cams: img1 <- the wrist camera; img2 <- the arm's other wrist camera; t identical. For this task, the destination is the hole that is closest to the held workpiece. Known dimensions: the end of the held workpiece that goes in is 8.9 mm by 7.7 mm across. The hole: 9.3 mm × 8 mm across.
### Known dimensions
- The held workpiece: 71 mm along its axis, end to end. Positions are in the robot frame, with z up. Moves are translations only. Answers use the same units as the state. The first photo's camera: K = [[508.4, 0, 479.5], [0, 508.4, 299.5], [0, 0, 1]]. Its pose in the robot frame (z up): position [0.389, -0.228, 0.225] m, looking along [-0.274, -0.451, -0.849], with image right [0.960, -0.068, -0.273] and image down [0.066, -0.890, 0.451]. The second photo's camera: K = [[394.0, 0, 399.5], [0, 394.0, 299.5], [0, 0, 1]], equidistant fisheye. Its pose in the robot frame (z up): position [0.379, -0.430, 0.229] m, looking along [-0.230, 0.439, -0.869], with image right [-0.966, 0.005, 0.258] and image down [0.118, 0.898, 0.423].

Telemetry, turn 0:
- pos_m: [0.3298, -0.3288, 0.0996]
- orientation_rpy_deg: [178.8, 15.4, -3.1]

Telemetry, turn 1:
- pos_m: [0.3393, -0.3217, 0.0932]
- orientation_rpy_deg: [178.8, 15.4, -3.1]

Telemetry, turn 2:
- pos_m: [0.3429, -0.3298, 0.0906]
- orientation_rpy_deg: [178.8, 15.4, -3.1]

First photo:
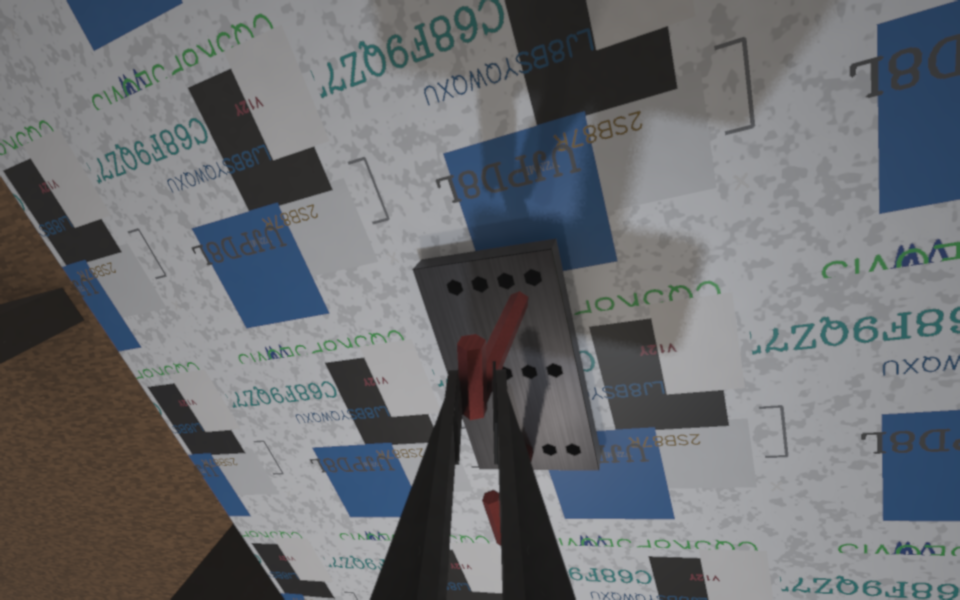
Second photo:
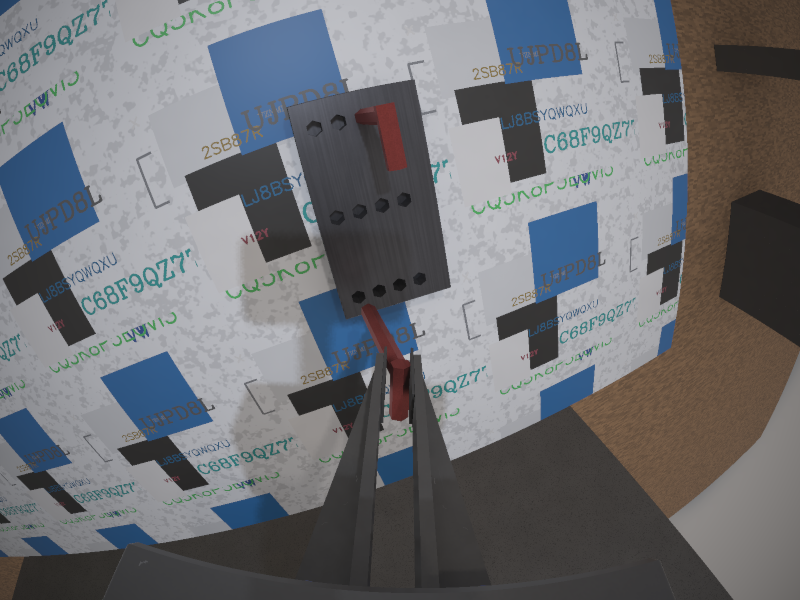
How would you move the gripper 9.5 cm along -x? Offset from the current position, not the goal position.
[-0.0950, 0.0000, 0.0000]
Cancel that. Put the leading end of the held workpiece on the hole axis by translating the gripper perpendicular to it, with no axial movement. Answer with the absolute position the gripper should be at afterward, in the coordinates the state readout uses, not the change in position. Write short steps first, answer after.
Now at [0.3429, -0.3298, 0.0906]
Move by [0.0019, 0.0011, 0.0000]
x: 0.3429 + 0.0019 = 0.3448
y: -0.3298 + 0.0011 = -0.3287
z: 0.0906 + 0.0000 = 0.0906
So: [0.3448, -0.3287, 0.0906]
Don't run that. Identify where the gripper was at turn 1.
[0.3393, -0.3217, 0.0932]
